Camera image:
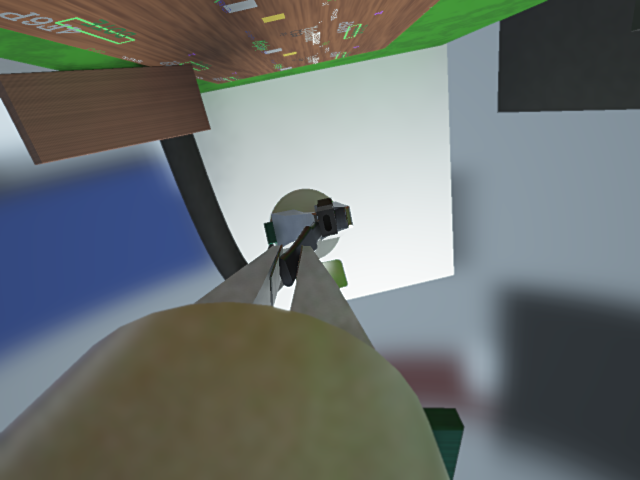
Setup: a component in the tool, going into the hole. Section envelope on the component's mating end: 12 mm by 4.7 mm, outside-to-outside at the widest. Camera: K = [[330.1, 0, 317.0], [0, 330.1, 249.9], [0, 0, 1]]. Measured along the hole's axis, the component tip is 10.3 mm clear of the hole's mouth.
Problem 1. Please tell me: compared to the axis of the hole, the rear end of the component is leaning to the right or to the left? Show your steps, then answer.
Tip at [317, 229]
50 mm back along its center line: [291, 263]
If it were straight, that would be at [315, 252]
The difference has a component of 24.6 px to the left
At about 1.83 px/mm, that's 24.6 / 1.83 = 13.4 mm
Its rear end leans asin(13.4 / 50) = 16° that way, so its tip points to the right
=> left
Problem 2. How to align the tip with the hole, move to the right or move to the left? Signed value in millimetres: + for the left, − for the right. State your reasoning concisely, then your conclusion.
Tip at [317, 229], hole at [327, 223]
Gap along the axis ≈ 10.3 mm
Pushed straight in, it lands at [317, 225]
Its miss has a component of 9.6 px to the left
Scale that way ≈ 1.41 px/mm
Offset = 9.6 / 1.41 = 6.8 mm
=> -6.8
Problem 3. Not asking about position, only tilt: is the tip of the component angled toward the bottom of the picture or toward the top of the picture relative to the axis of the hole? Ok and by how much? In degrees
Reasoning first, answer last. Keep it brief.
Tip at [317, 229]
50 mm back along its center line: [291, 263]
If it were straight, that would be at [315, 252]
The difference has a component of 12.3 px toward the bottom of the picture
At about 1.72 px/mm, that's 12.3 / 1.72 = 7.2 mm
Its rear end leans asin(7.2 / 50) = 8° that way, so its tip points toward the top of the picture
=> 8° up
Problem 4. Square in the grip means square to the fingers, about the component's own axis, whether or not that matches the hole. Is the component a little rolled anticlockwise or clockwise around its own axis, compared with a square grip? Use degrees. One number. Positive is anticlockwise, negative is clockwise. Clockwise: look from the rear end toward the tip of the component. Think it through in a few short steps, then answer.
Across its tip, its midline runs from [315, 221] to [319, 236]
Square in the fingers, that would run from [317, 221] to [317, 236]
So it's rolled about 18° anticlockwise
=> 18
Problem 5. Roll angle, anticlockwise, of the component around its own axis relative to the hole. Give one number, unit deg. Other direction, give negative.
4
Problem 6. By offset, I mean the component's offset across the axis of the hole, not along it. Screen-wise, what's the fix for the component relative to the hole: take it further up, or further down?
Take it further up on the screen.
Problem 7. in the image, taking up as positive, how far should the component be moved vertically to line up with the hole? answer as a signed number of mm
+1.7 mm
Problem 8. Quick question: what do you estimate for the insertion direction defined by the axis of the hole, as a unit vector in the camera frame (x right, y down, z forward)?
[0.02, -0.32, 0.95]
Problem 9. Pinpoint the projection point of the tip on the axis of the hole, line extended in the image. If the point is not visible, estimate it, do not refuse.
[327, 226]
